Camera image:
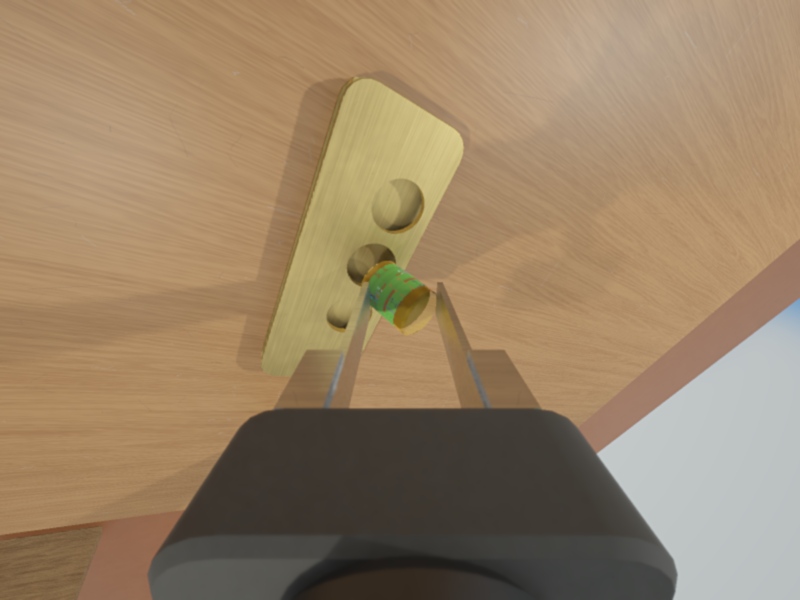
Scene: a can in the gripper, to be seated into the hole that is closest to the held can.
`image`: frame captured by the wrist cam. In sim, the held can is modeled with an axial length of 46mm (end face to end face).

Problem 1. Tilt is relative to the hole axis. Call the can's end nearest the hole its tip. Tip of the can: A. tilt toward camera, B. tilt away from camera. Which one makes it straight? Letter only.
B

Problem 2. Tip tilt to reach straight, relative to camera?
15° away from the camera.

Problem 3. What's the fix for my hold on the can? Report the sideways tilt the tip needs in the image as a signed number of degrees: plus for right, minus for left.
21°

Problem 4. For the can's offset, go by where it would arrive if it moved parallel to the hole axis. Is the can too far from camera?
Yes

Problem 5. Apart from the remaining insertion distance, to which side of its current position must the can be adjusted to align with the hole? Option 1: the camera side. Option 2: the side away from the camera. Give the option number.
1
